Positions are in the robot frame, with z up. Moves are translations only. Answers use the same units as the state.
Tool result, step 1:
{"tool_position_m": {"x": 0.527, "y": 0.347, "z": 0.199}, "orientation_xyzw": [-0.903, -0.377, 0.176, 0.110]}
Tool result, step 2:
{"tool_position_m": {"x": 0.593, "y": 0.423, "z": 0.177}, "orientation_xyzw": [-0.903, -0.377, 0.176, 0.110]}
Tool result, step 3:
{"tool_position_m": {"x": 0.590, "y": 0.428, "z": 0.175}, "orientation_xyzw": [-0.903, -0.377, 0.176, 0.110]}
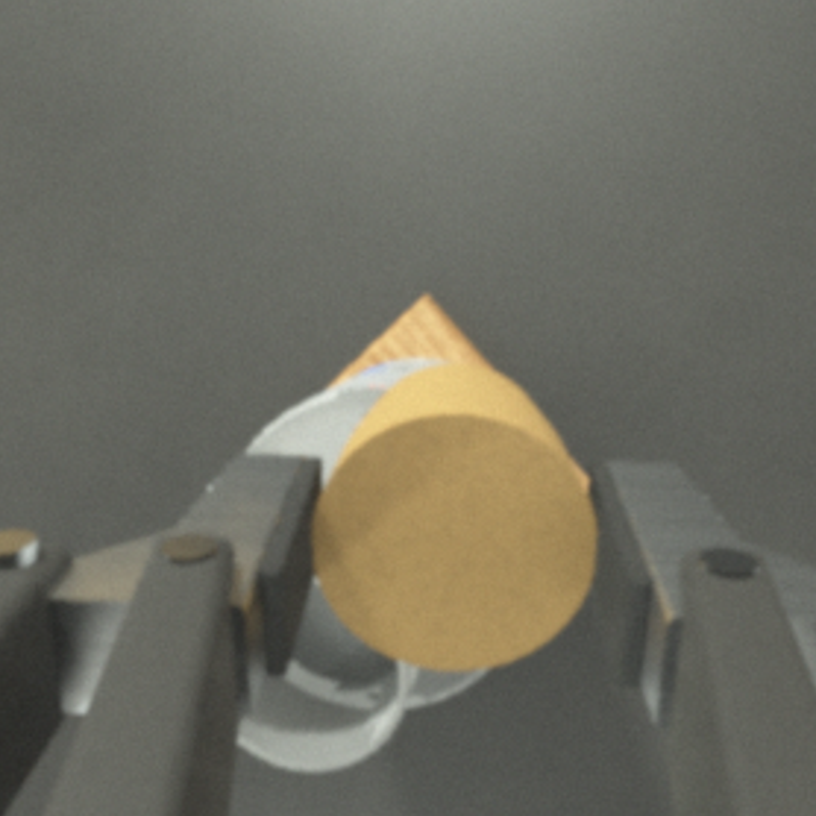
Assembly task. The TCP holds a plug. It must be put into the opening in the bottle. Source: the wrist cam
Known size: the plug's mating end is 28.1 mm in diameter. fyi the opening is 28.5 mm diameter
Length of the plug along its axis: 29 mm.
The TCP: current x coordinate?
0.590
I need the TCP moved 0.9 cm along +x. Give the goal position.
{"x": 0.599, "y": 0.428, "z": 0.175}
